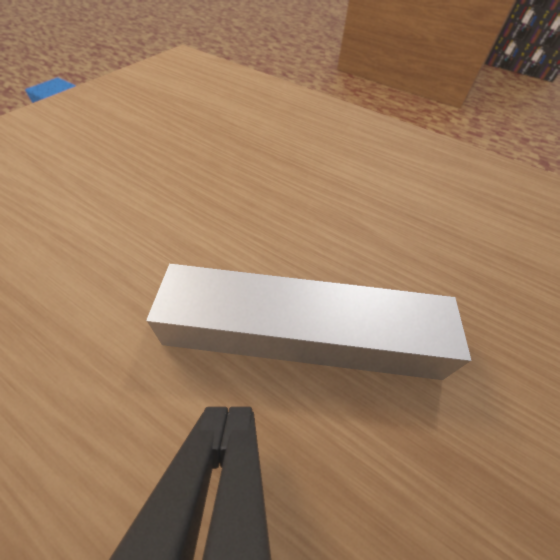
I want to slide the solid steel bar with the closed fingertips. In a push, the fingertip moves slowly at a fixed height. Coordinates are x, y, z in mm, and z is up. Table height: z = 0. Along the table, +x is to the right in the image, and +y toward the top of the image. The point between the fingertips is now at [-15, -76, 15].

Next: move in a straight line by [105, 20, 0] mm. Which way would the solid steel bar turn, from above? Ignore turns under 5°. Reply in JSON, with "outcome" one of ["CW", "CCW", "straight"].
{"outcome": "straight"}

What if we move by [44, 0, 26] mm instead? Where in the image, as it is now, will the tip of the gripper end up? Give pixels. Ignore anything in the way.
[367, 396]

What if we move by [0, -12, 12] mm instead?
[221, 448]
